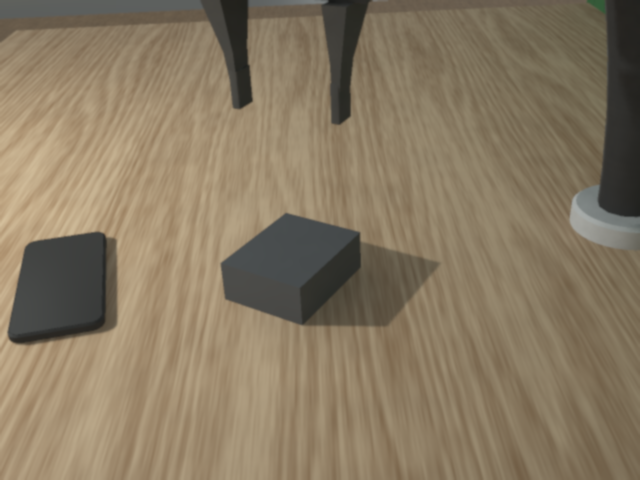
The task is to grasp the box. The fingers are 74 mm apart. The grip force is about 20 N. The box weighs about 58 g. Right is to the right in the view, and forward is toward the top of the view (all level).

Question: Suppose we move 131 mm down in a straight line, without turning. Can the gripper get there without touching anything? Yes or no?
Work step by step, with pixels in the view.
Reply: Path of the gripper's tip: (290, 112) to (300, 265)
Height above the table: 148 mm to 17 mm
After 114 mm, a finger hits the box at (264, 233).
Answer: No
